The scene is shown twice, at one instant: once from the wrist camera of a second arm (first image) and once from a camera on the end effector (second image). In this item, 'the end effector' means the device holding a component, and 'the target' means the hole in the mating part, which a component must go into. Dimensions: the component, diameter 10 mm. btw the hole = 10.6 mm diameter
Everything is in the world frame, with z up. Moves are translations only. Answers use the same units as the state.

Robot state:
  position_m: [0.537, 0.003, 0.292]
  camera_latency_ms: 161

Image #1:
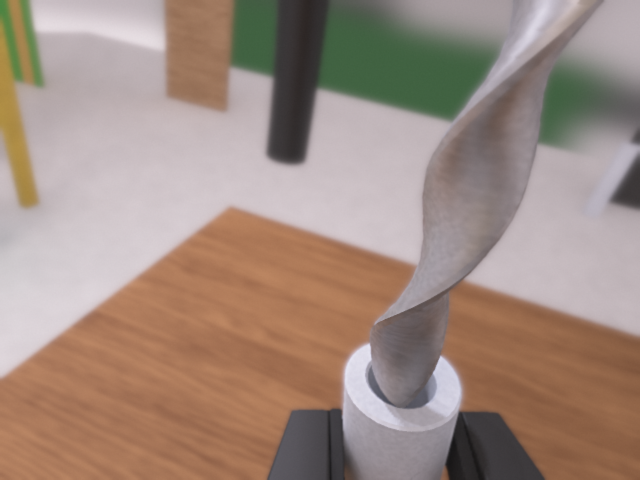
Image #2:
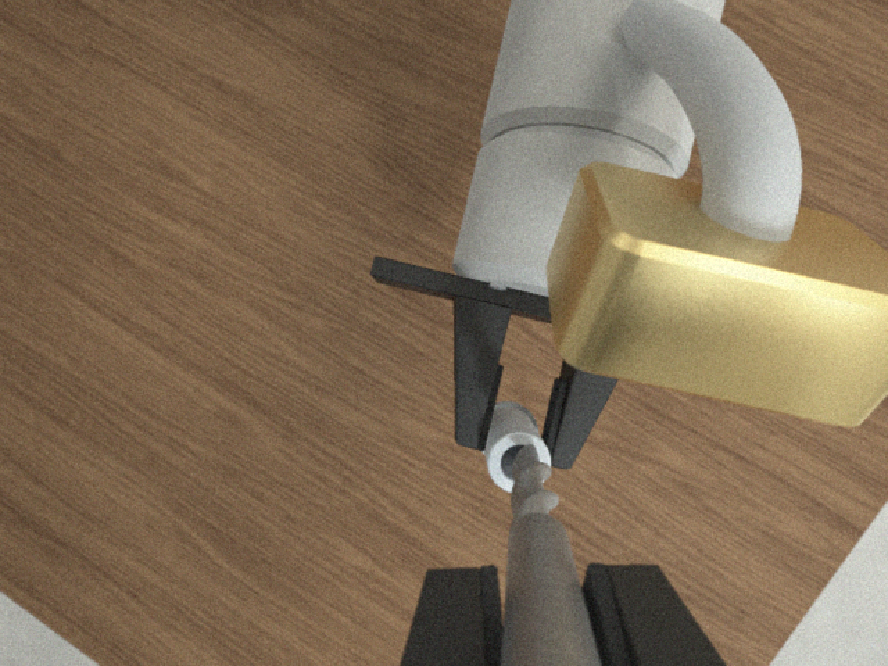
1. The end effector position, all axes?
[0.537, 0.003, 0.292]
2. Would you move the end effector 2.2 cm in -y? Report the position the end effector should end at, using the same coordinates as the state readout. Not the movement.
[0.537, -0.019, 0.292]
